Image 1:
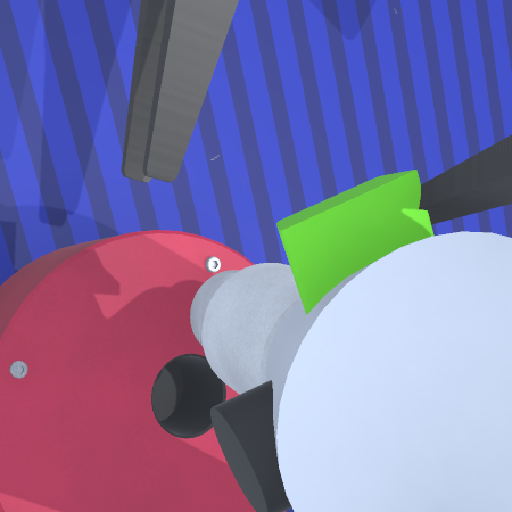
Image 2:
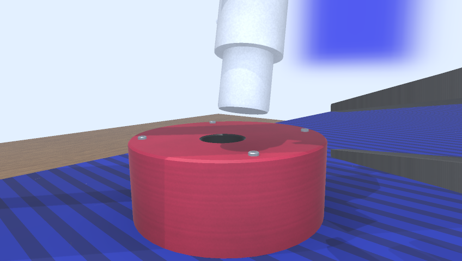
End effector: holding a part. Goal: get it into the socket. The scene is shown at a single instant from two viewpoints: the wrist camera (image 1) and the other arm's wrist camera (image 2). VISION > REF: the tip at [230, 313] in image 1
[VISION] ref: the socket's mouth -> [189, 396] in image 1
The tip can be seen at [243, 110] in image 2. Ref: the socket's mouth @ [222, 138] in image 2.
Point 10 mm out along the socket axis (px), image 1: [205, 399]
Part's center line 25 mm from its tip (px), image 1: [261, 328]
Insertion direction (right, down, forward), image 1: [-0.42, -0.11, 0.90]
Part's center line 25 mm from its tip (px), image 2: [247, 61]
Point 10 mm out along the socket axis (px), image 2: [222, 121]
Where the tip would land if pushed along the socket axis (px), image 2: [243, 147]
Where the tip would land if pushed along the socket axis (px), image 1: [199, 312]
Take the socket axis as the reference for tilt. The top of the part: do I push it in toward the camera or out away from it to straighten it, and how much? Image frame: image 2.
In toward the camera, 14 degrees
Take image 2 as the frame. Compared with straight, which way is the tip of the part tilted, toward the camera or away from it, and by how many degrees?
Toward the camera, 14°
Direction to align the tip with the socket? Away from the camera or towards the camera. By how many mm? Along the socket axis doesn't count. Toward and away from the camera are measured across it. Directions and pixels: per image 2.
24.2 mm away
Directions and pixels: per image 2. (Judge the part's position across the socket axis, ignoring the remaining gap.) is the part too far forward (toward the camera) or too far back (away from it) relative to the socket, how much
too far forward, 24.2 mm
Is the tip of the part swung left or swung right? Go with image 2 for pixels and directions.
It's swung left.
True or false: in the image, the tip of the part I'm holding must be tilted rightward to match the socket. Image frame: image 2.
True
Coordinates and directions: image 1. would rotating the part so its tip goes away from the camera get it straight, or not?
no
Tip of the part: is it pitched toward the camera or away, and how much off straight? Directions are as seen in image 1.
Away, 11°
